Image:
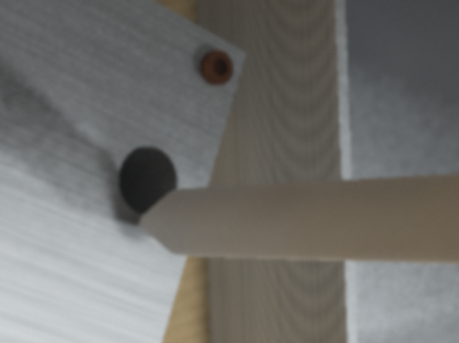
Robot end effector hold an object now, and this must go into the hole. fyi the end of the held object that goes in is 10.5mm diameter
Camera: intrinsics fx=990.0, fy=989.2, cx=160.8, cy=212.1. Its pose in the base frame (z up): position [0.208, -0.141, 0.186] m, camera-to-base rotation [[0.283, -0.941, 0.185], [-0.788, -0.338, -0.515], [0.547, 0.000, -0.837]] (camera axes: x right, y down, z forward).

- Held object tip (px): (146, 222)
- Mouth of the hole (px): (148, 180)
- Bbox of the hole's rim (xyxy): [118, 145, 177, 215]
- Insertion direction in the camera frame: [-0.55, 0.00, 0.84]
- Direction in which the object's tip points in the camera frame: [-0.61, 0.01, 0.79]
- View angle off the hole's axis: 32 degrees
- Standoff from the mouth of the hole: 1 mm
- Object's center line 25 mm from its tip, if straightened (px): (240, 224)
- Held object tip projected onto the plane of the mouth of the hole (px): (142, 222)
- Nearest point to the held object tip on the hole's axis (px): (152, 180)

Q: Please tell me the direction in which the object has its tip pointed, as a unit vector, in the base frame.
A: [-0.04, 0.07, -1.00]

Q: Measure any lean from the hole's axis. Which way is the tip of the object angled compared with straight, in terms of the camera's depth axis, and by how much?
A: Toward the camera, 4°

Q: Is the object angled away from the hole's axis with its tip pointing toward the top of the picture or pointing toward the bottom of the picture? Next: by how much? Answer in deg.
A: 1 degree down

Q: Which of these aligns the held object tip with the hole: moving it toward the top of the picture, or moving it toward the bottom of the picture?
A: Up

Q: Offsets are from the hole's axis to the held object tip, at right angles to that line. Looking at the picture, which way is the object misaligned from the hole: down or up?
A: Down

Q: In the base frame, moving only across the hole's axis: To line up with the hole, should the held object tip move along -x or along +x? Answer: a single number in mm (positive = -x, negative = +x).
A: -7

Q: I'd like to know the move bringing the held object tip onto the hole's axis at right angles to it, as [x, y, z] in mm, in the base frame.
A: [6.9, 1.2, 0.0]

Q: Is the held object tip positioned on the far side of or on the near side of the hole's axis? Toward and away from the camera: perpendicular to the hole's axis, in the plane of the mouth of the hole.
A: Near side

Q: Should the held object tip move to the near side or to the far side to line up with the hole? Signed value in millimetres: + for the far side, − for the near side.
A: 1
